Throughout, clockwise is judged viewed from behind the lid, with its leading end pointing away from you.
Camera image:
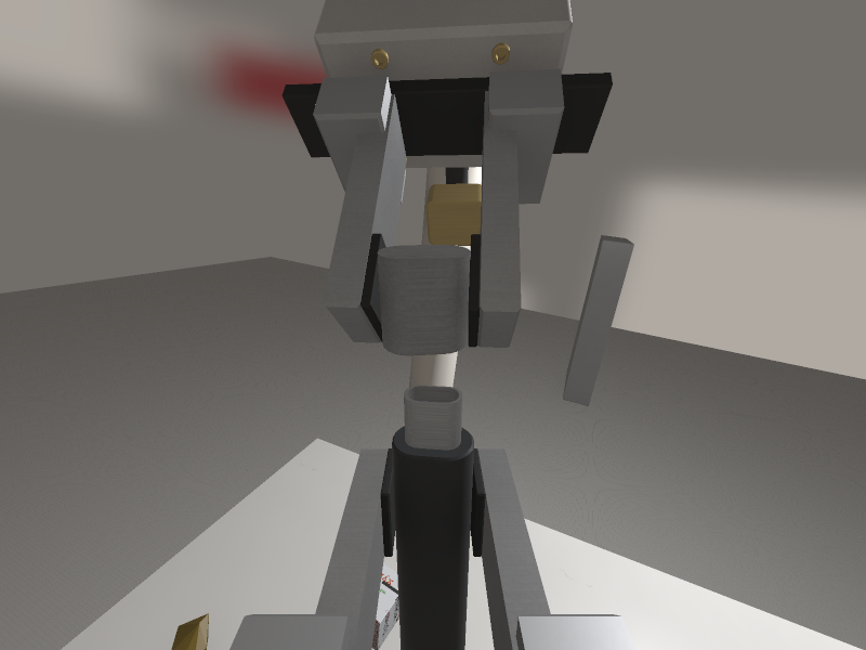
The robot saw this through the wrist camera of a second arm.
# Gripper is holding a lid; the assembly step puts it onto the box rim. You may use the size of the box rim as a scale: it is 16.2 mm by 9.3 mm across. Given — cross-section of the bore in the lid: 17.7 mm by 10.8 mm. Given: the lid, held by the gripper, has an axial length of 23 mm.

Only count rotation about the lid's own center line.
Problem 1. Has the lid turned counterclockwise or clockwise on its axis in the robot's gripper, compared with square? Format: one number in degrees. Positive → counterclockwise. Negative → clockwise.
12
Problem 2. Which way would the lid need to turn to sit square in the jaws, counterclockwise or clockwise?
Clockwise
